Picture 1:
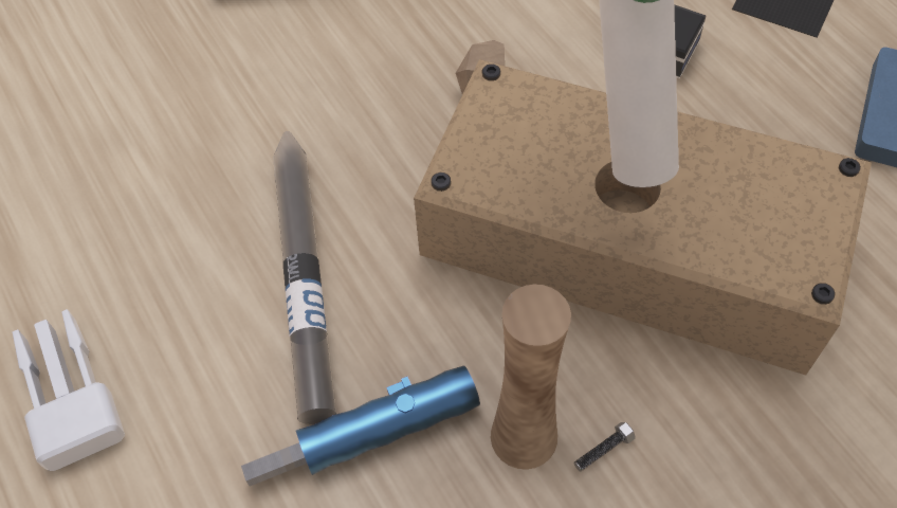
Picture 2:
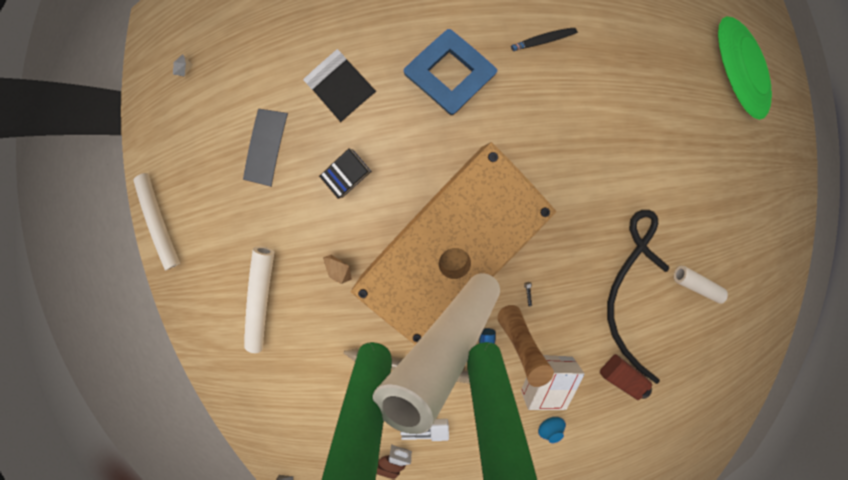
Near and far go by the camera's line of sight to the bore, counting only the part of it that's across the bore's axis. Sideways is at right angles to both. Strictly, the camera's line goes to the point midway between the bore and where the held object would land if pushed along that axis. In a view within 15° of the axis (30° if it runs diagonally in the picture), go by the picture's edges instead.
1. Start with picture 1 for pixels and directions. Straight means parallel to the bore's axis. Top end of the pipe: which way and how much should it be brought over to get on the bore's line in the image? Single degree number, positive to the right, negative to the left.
13°
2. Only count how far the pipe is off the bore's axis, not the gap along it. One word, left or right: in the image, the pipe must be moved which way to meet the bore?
left
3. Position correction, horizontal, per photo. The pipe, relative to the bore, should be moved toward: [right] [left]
Left
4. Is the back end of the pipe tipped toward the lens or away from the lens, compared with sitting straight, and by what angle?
Away from the lens, 18°
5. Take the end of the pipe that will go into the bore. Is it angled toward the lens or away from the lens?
Toward the lens
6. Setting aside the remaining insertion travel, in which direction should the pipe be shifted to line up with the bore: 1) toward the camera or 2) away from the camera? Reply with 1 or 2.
2
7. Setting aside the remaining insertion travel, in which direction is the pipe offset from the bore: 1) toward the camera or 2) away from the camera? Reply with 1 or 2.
1
